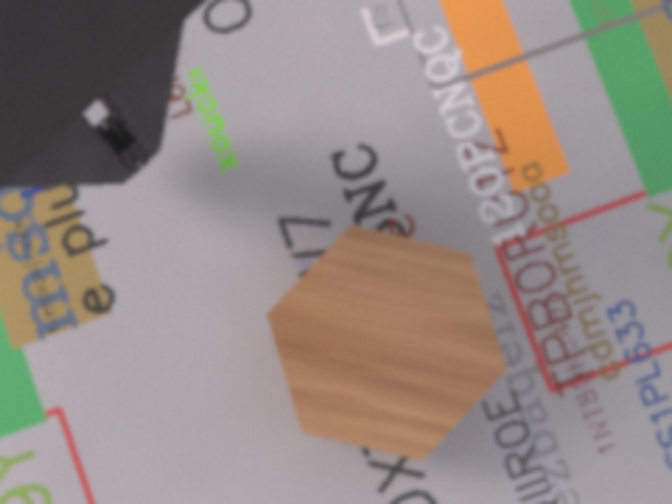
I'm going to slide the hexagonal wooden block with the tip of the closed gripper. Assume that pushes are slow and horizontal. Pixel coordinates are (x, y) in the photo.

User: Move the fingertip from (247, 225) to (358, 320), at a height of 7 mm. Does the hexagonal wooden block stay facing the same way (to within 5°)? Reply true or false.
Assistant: true
